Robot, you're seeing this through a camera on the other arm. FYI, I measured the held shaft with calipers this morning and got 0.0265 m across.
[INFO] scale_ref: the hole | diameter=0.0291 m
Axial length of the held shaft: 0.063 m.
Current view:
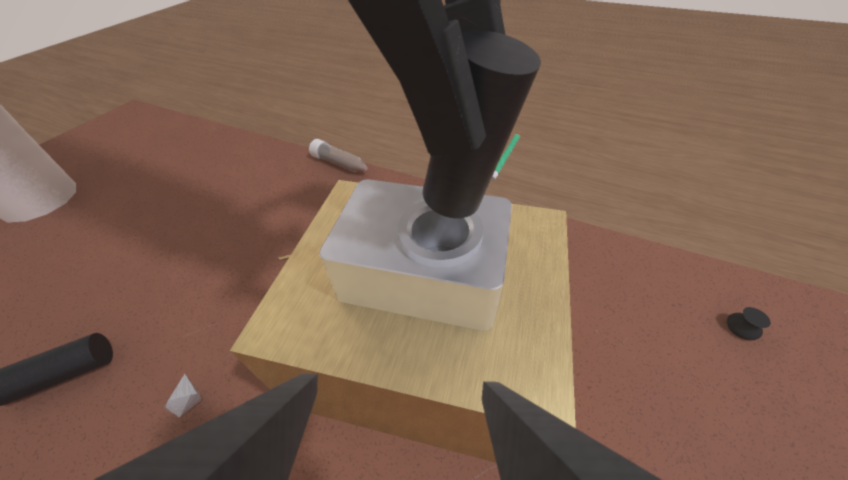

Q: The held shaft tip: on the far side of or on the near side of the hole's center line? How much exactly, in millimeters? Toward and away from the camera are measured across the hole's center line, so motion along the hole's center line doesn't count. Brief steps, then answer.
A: Leading end at (451, 195), hole at (440, 226)
Gap along the axis ≈ 21.9 mm
Pushed straight in, it lands at (450, 229)
Its miss has a component of 2.8 px to the near side
Scale that way ≈ 1.46 px/mm
Offset = 2.8 / 1.46 = 1.9 mm
Answer: near side, 1.9 mm
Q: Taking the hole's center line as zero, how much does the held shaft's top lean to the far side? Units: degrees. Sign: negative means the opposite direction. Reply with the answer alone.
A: -4
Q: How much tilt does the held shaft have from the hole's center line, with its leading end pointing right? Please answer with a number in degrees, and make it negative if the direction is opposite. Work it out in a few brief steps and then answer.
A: Leading end at (451, 195)
50 mm back along its center line: (485, 91)
If it were straight, that would be at (456, 83)
The difference has a component of 29.2 px right
At about 3.0 px/mm, that's 29.2 / 3.0 = 9.7 mm
Its top leans asin(9.7 / 50) = 11° that way, so its leading end points left
Answer: -11
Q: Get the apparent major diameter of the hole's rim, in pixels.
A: 58 px
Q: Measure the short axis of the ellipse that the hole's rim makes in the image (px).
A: 42 px
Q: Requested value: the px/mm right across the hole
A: 2.0
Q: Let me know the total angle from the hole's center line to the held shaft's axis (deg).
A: 12°
